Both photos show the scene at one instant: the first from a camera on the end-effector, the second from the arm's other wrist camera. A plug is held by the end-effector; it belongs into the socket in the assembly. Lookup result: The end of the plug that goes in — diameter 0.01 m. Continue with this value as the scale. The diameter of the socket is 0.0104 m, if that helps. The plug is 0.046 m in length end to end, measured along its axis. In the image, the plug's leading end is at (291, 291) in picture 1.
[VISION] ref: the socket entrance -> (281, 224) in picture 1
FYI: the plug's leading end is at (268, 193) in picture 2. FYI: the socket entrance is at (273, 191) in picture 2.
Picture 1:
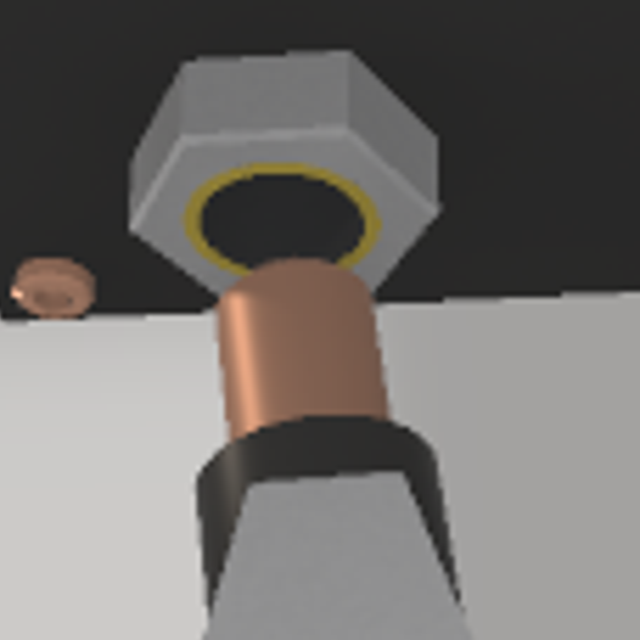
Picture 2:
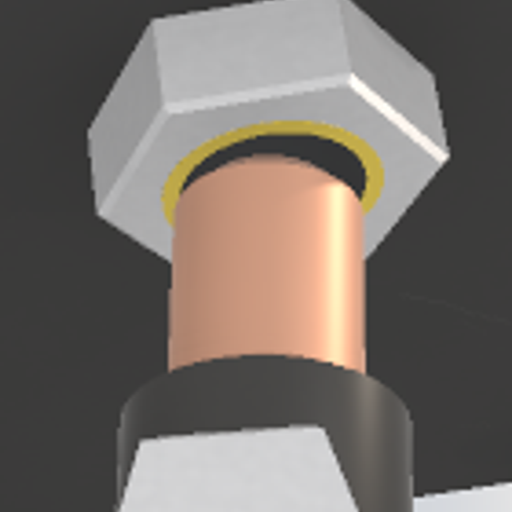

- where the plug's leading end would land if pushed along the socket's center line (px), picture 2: (262, 154)
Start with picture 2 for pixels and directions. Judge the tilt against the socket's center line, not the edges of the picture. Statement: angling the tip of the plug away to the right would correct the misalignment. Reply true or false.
false
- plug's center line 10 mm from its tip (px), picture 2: (266, 358)
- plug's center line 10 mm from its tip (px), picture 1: (309, 424)
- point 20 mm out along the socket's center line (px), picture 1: (271, 509)
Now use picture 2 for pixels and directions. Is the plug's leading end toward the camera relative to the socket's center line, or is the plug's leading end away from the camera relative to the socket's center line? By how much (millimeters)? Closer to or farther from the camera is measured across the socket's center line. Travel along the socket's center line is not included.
toward, 3.4 mm
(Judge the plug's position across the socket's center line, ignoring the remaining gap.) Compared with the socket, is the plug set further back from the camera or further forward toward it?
Further forward
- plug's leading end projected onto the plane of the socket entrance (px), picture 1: (292, 257)
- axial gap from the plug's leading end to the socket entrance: 2.6 mm
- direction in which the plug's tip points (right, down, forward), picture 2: [0.02, -0.91, 0.42]
